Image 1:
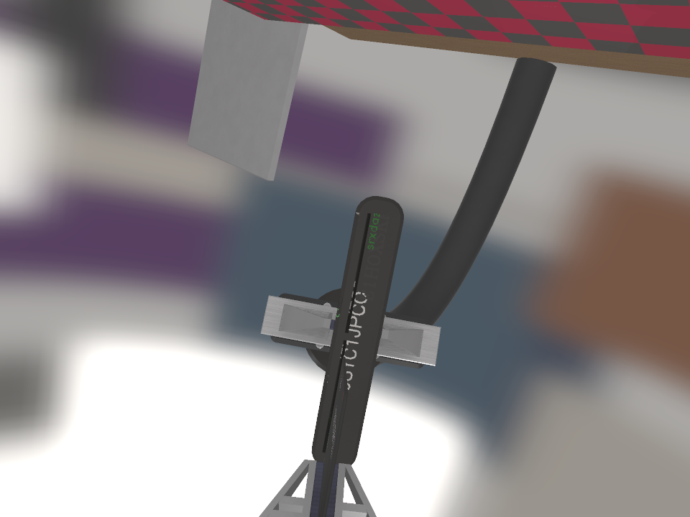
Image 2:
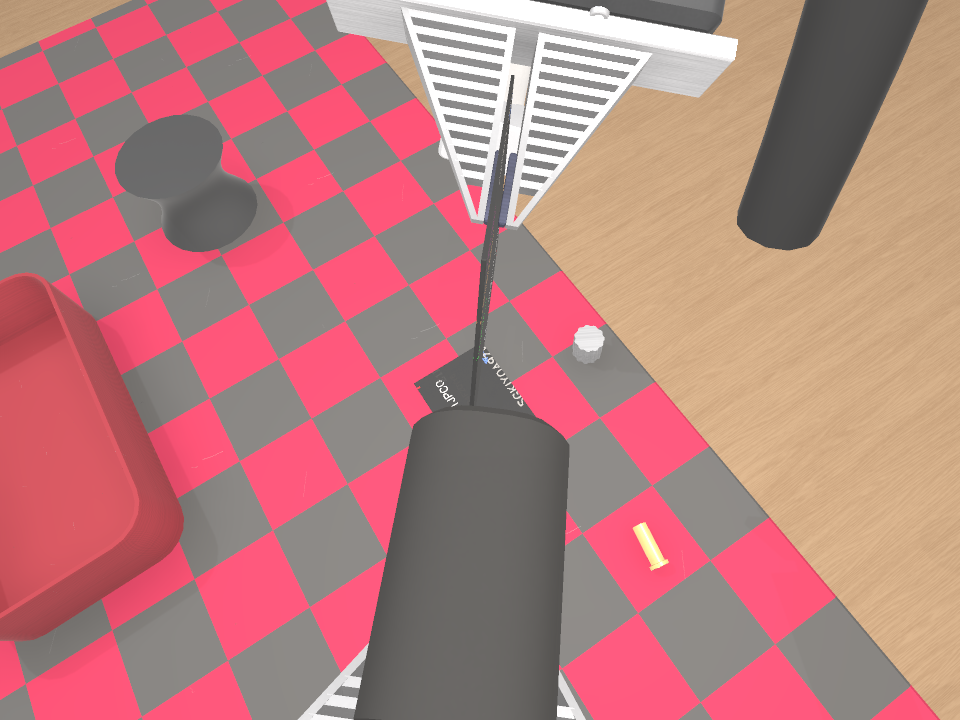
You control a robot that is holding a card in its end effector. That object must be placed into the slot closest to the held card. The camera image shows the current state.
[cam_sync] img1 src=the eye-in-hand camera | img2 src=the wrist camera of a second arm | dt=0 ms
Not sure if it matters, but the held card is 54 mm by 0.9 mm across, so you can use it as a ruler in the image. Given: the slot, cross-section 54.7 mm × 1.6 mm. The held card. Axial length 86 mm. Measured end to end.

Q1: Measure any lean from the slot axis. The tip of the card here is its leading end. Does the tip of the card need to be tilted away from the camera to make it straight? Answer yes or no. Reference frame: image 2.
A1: yes
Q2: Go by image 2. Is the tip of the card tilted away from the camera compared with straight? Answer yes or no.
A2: no
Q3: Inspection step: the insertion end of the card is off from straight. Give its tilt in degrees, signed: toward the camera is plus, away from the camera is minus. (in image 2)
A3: 13°
